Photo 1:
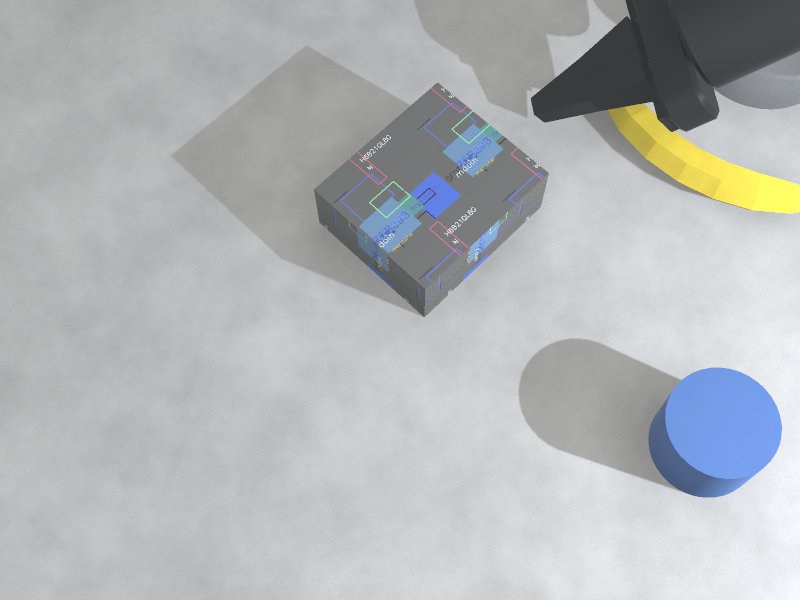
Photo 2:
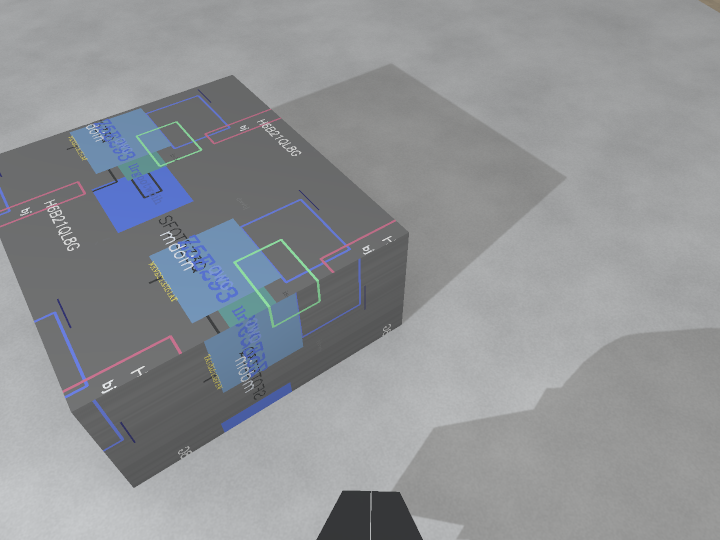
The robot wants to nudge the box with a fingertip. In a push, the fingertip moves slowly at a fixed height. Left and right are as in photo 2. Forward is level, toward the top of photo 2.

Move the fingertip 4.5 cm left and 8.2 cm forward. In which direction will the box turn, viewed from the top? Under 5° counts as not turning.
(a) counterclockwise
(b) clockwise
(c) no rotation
a

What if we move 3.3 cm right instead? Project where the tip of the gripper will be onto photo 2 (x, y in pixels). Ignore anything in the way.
(503, 511)

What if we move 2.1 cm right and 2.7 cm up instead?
(469, 467)

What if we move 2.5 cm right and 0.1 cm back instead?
(469, 515)
